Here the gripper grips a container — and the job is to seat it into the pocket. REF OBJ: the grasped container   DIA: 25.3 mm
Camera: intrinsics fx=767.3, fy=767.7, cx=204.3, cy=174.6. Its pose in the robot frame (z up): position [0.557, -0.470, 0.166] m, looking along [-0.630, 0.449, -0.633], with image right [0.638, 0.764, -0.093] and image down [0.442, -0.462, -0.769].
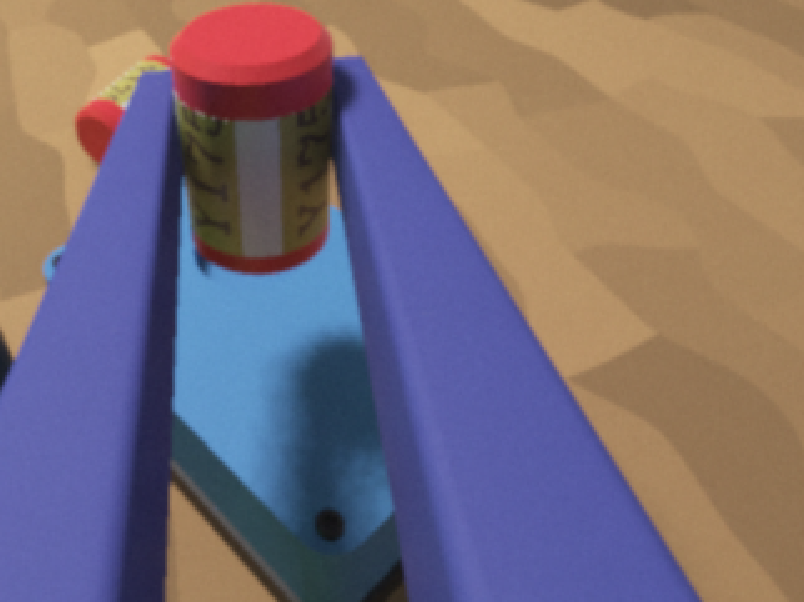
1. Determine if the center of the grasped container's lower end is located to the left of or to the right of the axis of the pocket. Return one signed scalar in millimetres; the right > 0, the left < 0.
2.5
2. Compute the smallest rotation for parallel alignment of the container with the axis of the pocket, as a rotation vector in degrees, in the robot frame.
[3, 2, 0]
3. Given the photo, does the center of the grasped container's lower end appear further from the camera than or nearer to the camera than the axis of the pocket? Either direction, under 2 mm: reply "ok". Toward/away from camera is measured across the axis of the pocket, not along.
nearer
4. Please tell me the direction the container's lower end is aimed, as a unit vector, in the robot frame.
[0.04, -0.05, -1.00]
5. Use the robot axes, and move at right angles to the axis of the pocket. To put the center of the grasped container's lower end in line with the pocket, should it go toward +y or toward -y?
+y
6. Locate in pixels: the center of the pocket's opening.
[248, 248]
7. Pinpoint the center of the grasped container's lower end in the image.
[259, 235]
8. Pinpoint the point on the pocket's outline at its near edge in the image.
[251, 290]
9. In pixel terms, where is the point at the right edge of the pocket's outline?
[304, 244]
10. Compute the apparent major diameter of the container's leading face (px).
115 px
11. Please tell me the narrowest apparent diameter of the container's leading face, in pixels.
75 px
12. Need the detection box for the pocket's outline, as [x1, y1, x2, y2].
[193, 211, 304, 289]
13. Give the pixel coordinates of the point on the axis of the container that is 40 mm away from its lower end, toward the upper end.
[250, 38]
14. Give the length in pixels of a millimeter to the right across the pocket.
4.1
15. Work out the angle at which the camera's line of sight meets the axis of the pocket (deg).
45°
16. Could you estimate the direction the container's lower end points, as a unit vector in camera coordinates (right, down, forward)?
[0.08, 0.81, 0.59]
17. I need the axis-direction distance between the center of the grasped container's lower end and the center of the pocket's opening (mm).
33.1 mm
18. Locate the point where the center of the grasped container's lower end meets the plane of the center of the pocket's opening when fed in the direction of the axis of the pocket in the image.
[267, 347]
